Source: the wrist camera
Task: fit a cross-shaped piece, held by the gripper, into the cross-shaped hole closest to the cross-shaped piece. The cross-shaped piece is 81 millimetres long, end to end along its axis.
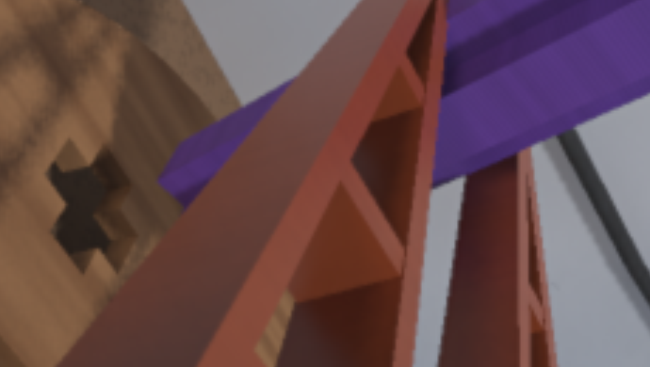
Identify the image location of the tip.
[210, 209]
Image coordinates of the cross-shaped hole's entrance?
[93, 206]
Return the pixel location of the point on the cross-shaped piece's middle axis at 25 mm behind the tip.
[362, 132]
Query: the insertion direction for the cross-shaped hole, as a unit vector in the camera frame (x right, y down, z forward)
[-0.92, 0.20, 0.34]
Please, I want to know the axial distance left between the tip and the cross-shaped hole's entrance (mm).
12.4
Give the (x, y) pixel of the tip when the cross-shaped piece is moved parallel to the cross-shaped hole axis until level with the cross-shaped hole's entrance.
[124, 227]
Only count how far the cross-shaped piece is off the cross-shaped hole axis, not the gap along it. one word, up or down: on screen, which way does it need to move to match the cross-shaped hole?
up
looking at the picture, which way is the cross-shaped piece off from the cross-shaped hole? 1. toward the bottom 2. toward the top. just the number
1
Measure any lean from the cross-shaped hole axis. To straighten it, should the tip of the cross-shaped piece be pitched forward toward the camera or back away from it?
The tip should be pitched forward toward the camera.
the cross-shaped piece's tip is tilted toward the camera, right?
no
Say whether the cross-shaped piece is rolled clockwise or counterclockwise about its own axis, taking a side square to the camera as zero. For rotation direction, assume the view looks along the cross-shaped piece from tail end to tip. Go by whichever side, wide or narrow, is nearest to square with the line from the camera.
counterclockwise
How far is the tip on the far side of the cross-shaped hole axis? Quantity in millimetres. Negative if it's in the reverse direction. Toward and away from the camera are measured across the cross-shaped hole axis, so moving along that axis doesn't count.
5.0
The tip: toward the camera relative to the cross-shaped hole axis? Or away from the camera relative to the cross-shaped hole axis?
away
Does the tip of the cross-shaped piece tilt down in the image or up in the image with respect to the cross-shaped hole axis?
down
